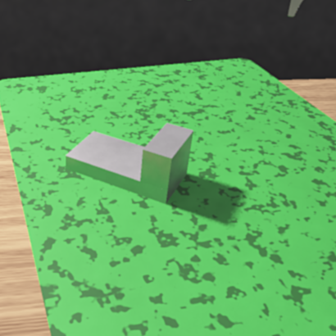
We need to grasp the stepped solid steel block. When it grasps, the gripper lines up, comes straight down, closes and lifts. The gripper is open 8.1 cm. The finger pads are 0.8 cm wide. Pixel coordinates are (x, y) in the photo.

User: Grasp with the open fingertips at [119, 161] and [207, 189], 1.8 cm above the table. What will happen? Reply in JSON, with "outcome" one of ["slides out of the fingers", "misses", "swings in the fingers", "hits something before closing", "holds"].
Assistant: {"outcome": "holds"}
